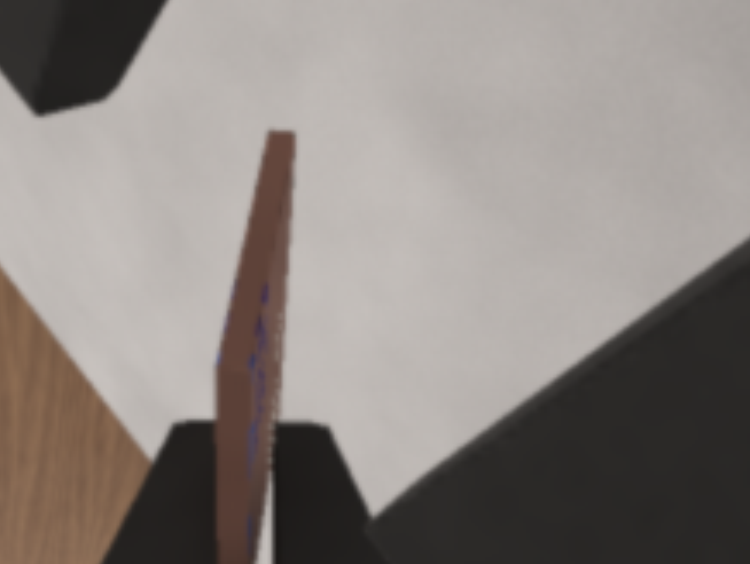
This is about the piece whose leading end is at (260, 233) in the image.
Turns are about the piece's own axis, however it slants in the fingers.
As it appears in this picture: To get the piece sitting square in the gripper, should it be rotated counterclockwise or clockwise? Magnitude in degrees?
counterclockwise, 7 deg
